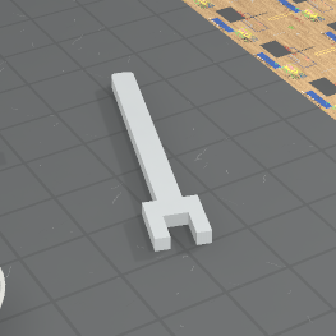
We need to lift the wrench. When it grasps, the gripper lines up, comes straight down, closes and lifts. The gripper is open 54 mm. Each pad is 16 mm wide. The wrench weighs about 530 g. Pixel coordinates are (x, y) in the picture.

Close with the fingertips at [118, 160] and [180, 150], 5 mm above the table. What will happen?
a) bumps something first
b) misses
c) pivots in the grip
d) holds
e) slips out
d
